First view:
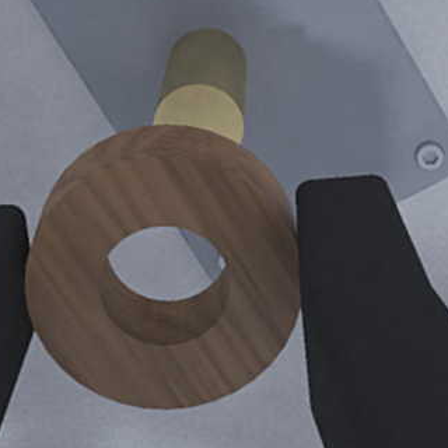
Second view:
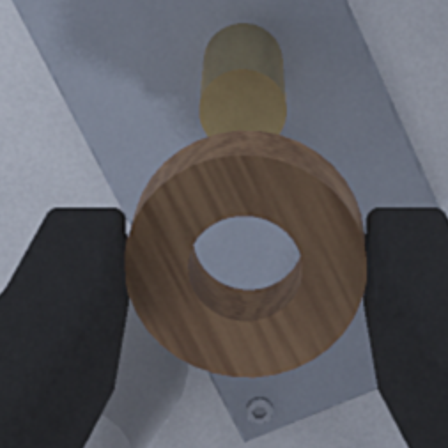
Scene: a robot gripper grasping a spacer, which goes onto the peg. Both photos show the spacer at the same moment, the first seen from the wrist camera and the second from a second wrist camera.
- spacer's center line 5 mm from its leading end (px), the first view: (166, 267)
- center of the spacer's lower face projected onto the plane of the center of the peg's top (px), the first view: (191, 107)
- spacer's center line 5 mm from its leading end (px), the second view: (246, 255)
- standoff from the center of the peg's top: 41 mm
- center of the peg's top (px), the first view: (198, 127)
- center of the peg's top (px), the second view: (242, 111)
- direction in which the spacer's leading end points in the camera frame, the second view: [0.04, -0.35, 0.93]
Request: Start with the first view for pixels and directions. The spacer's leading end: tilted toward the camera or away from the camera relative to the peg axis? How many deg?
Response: away, 0.7°
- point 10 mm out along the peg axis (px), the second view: (242, 133)
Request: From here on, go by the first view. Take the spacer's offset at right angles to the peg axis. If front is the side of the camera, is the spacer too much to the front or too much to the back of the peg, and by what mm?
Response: Too much to the front, 3 mm.
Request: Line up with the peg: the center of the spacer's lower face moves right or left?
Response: right
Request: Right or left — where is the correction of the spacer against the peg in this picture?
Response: Right
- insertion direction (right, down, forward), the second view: [0.00, -0.35, 0.94]
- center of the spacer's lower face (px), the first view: (168, 245)
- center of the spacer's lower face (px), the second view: (248, 239)
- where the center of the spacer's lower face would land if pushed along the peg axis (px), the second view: (247, 131)
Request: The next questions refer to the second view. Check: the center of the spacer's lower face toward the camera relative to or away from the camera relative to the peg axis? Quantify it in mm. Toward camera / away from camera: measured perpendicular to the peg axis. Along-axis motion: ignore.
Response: away, 3 mm
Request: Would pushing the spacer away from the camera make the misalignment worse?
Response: Yes
